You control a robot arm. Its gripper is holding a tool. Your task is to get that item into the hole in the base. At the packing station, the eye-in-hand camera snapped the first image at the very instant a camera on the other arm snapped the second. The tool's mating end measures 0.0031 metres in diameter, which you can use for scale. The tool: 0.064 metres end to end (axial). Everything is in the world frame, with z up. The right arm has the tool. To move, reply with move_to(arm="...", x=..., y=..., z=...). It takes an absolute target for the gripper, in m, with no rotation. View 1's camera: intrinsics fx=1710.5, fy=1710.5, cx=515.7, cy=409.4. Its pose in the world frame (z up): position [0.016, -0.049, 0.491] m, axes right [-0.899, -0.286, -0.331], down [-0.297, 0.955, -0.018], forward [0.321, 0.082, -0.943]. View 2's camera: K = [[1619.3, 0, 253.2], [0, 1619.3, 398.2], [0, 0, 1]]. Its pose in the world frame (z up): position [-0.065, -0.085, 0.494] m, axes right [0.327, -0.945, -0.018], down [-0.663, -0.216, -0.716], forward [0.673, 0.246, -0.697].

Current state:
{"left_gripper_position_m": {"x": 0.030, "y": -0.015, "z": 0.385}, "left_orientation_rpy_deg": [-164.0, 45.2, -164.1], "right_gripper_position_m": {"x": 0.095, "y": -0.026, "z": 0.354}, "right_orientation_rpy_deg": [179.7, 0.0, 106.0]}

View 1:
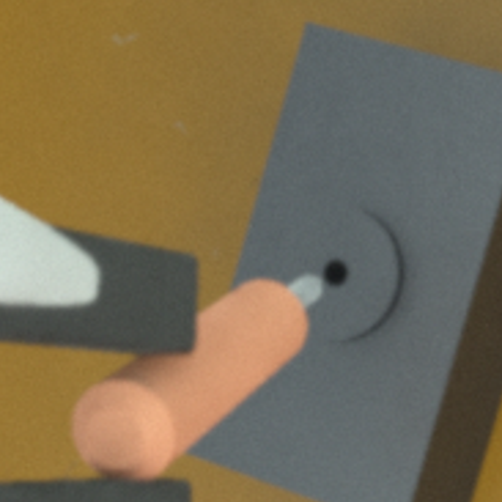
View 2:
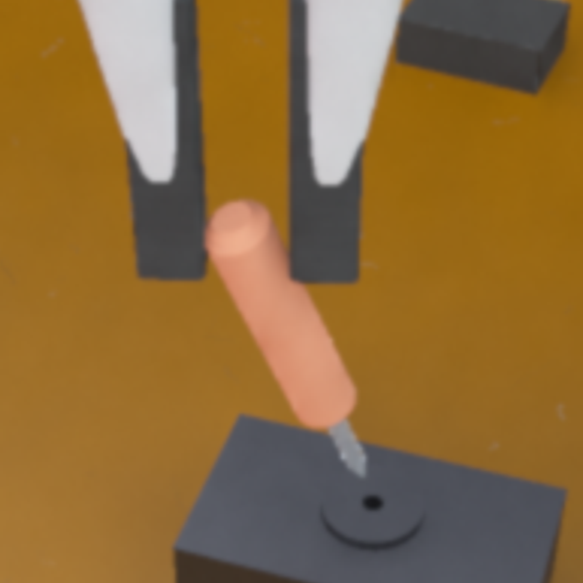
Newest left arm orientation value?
[-164.0, 45.2, -164.1]
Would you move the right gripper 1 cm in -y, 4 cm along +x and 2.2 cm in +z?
move_to(arm="right", x=0.135, y=-0.036, z=0.376)
